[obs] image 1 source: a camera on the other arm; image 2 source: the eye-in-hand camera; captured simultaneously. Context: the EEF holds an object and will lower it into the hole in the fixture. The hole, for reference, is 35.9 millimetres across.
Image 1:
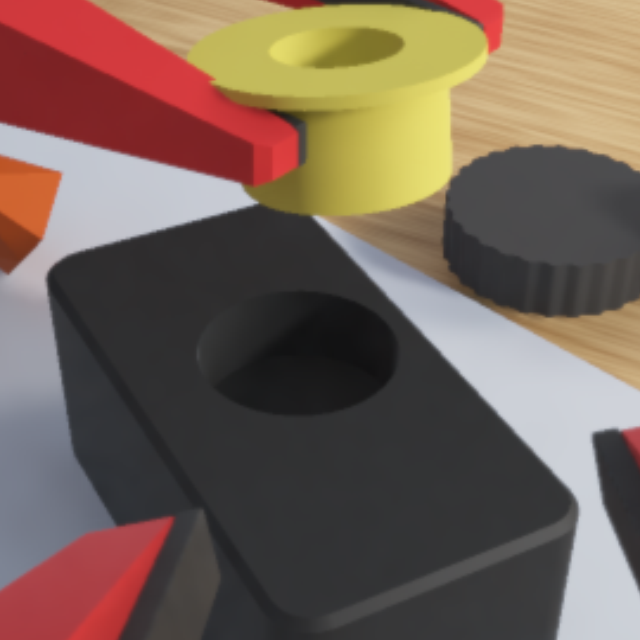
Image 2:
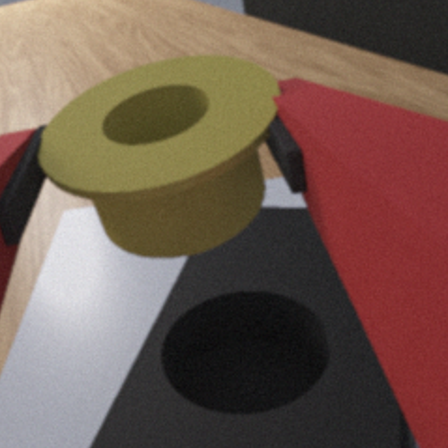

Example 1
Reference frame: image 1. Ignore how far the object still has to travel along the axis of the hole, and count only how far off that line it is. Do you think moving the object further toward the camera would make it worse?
No
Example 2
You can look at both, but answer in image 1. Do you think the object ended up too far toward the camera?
No
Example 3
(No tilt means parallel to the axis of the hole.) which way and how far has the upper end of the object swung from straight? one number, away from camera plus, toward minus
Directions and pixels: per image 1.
+10°
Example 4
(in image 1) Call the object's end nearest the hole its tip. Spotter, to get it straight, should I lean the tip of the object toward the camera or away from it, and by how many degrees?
Away from the camera, 10°
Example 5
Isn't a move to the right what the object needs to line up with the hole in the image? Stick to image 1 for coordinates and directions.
No
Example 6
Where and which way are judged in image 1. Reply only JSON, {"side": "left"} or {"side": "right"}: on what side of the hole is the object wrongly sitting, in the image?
{"side": "right"}
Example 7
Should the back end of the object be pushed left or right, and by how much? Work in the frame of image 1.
Right, 5°
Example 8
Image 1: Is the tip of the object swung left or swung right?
It's swung right.
